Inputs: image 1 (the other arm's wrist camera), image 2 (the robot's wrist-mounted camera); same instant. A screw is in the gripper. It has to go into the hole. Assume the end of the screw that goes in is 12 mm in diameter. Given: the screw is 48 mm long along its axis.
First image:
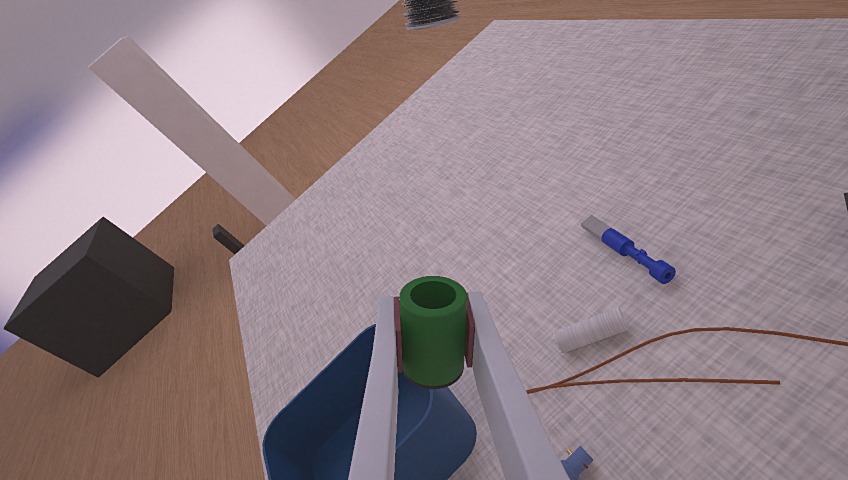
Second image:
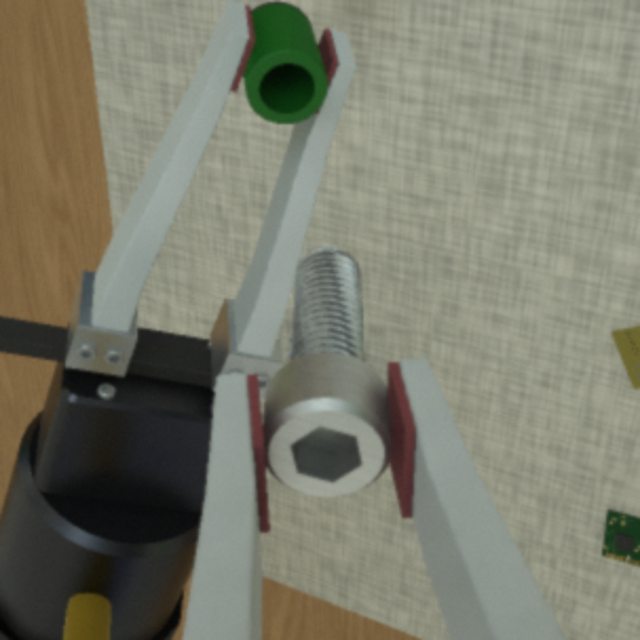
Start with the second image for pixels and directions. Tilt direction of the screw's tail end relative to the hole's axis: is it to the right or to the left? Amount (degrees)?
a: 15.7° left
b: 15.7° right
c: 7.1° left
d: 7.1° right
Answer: c

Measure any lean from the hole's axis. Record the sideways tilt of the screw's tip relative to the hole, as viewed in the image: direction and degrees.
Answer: Right, 7.1°

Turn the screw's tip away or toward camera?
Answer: toward

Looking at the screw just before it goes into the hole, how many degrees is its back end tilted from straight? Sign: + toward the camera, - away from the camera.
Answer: +6.9°
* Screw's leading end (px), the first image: [433, 24]
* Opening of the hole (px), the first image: [433, 294]
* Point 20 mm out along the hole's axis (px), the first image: [433, 233]
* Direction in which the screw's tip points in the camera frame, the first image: [0.17, 0.86, 0.48]
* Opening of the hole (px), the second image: [287, 88]
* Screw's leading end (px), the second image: [328, 272]
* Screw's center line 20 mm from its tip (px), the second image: [327, 338]
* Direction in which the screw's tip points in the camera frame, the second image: [0.01, -0.54, 0.84]
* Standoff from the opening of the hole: 70.3 mm
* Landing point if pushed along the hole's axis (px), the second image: [286, 88]
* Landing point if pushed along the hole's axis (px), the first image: [432, 294]

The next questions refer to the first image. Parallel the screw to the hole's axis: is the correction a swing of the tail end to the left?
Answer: No

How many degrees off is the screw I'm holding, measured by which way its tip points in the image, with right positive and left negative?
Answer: 9.8°
